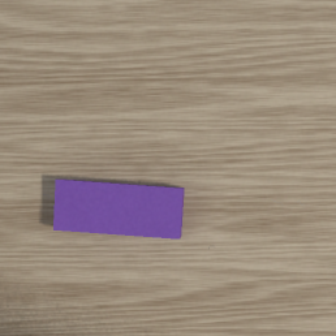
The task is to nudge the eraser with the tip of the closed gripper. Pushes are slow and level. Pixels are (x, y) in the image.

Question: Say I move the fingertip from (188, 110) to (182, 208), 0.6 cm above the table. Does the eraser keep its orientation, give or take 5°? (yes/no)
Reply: no

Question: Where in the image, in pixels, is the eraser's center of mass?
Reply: (119, 208)

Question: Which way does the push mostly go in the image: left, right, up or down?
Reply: down
